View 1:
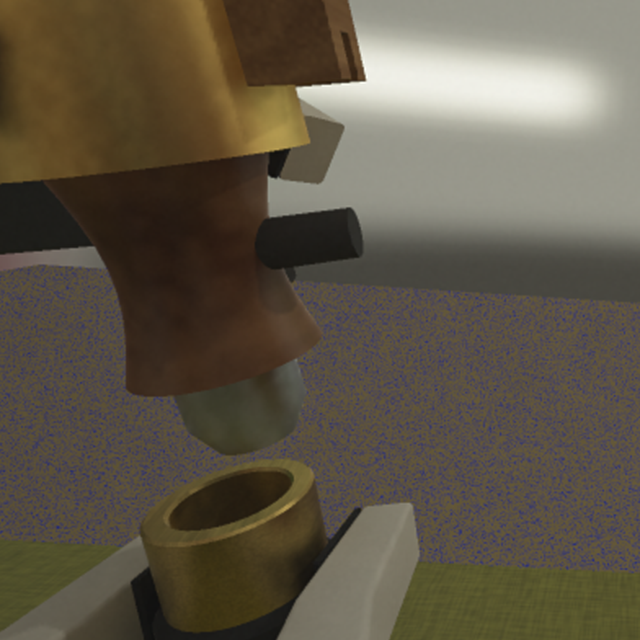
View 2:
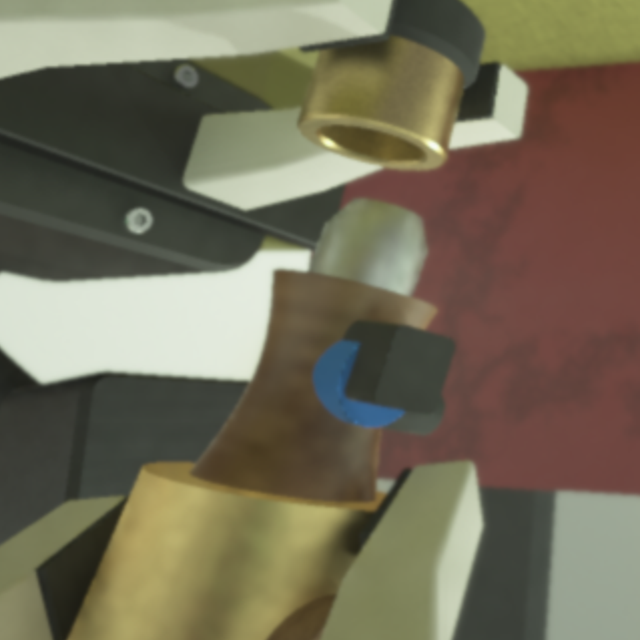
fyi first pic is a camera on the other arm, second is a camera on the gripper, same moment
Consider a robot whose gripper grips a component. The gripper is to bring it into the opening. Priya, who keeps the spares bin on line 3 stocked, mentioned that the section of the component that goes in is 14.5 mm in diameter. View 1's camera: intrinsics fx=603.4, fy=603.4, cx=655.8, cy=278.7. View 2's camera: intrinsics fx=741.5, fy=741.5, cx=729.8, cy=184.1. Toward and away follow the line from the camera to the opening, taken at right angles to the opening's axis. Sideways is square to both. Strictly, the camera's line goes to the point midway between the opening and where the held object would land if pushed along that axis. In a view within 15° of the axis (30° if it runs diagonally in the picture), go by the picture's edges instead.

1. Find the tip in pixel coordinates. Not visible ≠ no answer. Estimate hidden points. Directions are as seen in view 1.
(258, 434)
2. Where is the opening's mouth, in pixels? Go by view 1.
(231, 496)
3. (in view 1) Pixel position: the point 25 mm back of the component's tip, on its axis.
(201, 269)
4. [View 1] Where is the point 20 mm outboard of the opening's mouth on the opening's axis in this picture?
(200, 367)
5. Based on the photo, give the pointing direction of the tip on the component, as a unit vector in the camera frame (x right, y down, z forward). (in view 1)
[0.09, 0.94, 0.32]
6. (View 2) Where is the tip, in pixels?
(387, 210)
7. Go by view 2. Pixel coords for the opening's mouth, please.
(373, 146)
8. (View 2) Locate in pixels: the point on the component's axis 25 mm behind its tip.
(326, 376)
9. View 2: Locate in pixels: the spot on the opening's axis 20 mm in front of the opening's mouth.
(337, 276)
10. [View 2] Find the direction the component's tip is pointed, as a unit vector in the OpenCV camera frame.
[0.18, -0.92, 0.35]
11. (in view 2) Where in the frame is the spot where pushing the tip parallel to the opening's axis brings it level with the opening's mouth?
(401, 157)
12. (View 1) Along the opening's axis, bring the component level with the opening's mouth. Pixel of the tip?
(270, 488)
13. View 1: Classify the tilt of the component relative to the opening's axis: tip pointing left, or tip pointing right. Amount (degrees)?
right, 4.7°
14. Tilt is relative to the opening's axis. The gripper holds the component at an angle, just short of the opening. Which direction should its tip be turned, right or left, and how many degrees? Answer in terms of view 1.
Left, 4.7 degrees
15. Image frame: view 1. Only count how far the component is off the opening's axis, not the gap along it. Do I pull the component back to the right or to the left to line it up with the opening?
left
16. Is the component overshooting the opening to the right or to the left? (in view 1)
right
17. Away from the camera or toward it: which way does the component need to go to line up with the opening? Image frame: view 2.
toward
